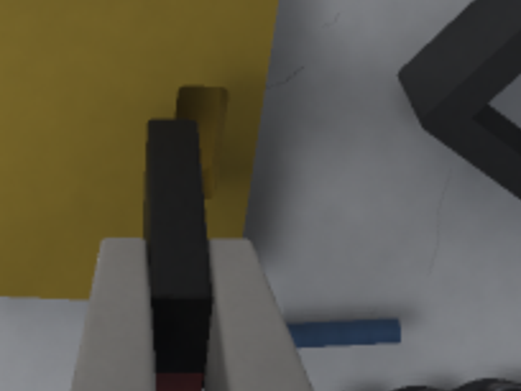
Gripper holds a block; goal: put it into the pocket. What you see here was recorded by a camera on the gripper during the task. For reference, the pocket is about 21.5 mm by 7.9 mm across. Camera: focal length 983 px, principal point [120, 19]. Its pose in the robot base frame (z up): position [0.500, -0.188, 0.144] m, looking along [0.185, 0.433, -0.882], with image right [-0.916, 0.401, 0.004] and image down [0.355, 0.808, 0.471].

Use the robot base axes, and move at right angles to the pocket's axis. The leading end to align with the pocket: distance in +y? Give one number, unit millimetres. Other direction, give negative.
4.7
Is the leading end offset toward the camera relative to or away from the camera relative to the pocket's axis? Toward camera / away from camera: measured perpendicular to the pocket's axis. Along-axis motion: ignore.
toward
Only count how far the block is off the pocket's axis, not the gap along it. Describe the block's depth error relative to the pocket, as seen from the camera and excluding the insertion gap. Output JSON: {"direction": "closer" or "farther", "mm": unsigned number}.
{"direction": "closer", "mm": 3.5}
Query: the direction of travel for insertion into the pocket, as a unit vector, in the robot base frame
[0.00, 0.00, -1.00]
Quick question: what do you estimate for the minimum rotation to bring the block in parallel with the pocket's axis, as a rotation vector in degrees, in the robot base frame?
[5, -3, 0]
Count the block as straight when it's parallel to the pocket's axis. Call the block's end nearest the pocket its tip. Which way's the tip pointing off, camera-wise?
Toward the camera.
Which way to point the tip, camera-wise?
Away from the camera.
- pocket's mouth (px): [197, 144]
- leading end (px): [169, 172]
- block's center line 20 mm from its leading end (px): [174, 280]
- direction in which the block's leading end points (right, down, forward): [0.01, -0.56, 0.83]
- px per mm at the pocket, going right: 6.4
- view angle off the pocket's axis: 36°
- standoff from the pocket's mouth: 11.2 mm
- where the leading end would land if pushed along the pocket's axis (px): [165, 128]
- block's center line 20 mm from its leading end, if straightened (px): [176, 268]
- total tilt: 6°
